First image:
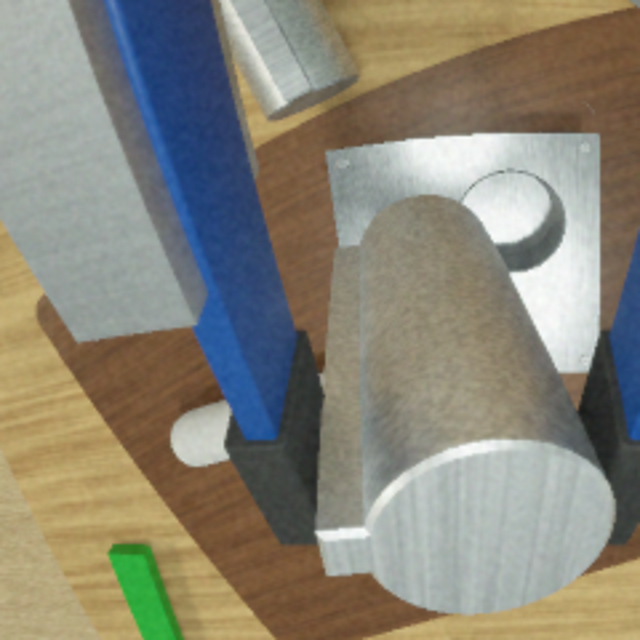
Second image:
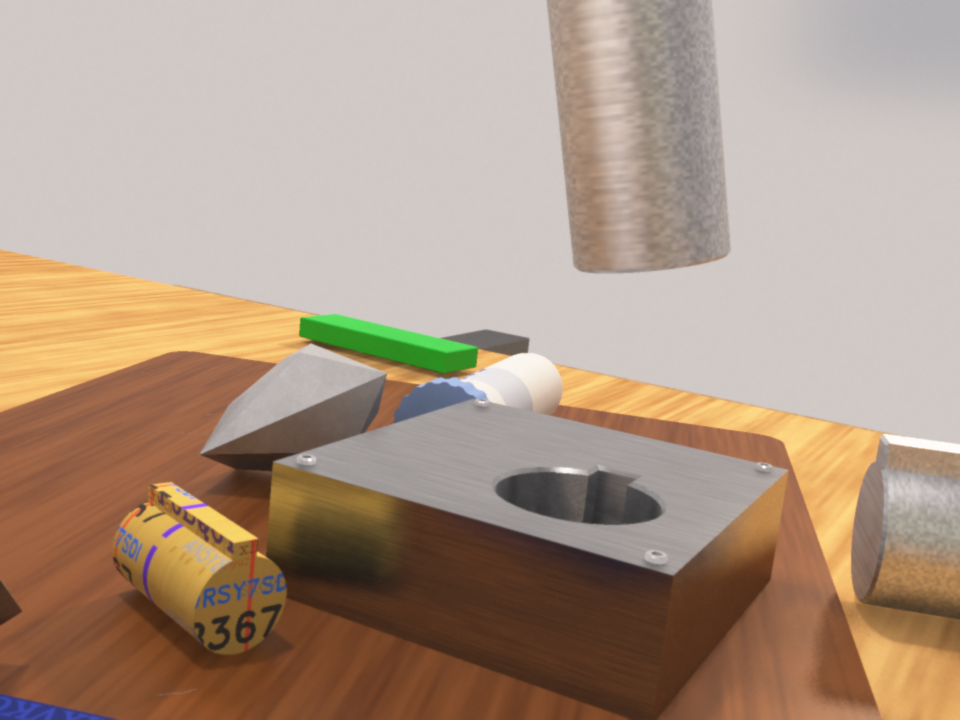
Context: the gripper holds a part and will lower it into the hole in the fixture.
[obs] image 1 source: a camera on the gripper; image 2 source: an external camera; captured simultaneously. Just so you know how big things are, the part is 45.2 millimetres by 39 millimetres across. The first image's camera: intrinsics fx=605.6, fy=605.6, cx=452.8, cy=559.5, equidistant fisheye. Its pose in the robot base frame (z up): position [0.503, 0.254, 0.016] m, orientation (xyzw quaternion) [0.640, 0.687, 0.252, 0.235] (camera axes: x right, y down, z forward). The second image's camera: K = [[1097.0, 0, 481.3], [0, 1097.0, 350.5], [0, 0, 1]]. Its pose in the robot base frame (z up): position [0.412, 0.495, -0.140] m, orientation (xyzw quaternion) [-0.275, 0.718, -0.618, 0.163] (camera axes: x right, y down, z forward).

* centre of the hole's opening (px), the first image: [511, 222]
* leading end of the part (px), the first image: [425, 255]
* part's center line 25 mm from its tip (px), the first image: [433, 290]
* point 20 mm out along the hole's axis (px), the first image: [516, 230]
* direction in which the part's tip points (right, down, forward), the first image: [-0.13, -0.77, 0.63]
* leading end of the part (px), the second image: [651, 261]
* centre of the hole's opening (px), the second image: [578, 493]
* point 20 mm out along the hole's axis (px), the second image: [589, 411]
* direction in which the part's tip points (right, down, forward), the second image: [0.12, 0.97, 0.19]
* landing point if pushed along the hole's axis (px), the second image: [623, 467]
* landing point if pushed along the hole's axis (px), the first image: [431, 227]
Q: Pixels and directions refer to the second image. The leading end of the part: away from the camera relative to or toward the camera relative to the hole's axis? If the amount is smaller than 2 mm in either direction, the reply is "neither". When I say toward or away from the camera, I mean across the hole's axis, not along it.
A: away
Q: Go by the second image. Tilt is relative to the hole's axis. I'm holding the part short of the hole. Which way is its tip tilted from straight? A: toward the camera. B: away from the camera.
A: B
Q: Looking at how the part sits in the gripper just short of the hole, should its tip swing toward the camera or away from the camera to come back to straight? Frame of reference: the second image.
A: Its tip should swing 2° toward the camera.
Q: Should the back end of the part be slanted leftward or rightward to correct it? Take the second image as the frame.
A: It should be slanted rightward.
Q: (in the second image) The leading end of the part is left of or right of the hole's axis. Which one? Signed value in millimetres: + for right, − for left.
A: 10
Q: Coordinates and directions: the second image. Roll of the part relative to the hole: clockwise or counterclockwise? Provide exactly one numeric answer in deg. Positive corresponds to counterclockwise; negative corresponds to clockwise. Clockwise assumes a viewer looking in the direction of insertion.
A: -4
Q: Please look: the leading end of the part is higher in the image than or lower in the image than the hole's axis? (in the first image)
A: lower
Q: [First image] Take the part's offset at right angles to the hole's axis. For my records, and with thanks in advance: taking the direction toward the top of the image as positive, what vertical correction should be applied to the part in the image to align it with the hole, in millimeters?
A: +2 mm
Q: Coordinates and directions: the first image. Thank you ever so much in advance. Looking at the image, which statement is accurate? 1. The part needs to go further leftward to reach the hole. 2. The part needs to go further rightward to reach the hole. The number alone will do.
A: 2
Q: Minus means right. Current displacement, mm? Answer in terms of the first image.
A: 30 mm
